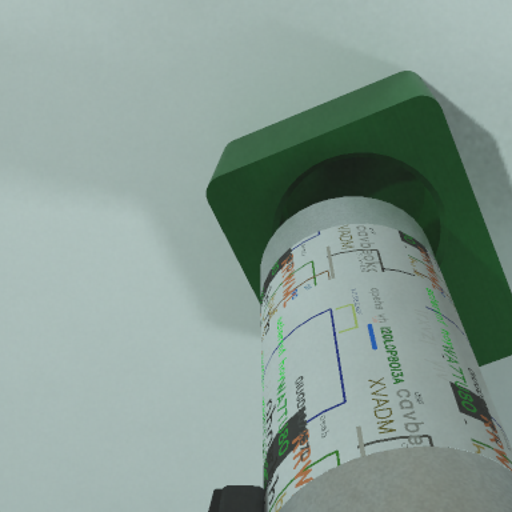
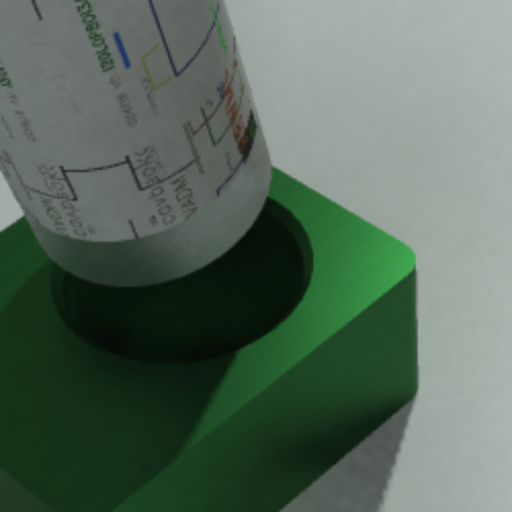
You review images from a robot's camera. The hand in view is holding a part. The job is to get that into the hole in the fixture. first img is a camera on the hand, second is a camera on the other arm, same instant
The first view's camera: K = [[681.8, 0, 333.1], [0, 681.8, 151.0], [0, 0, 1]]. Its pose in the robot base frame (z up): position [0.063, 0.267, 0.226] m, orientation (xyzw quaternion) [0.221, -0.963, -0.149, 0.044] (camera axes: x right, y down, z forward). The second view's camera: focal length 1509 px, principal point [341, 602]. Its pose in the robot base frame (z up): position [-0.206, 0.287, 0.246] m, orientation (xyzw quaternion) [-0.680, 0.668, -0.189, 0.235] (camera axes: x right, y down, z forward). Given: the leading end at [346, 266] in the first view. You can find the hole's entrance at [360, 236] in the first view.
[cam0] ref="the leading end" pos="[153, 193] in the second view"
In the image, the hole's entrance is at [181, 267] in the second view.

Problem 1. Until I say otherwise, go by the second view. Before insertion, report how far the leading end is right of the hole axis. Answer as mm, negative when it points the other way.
-2.7
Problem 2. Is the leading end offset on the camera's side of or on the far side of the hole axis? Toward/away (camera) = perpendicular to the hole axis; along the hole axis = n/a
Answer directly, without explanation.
Far side
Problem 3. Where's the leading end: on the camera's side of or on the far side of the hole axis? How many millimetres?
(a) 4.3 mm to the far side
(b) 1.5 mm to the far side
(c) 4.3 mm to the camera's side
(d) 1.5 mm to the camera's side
a
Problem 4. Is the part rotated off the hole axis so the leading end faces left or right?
Right
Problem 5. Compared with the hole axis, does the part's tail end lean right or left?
Left
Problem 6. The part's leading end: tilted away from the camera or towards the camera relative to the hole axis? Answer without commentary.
Away
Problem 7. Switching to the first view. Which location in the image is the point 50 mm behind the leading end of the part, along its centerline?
[375, 411]
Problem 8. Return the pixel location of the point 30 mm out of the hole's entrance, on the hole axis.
[367, 287]
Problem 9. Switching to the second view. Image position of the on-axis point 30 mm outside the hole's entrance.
[157, 142]
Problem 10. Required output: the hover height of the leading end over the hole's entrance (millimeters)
15.4 mm
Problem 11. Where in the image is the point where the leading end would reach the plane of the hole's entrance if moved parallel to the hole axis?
[165, 255]
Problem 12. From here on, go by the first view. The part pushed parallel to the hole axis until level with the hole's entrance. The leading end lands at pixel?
[344, 241]
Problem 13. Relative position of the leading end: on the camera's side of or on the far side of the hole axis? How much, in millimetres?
Far side, 1.2 mm
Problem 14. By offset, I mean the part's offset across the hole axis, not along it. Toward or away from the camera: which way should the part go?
Toward the camera
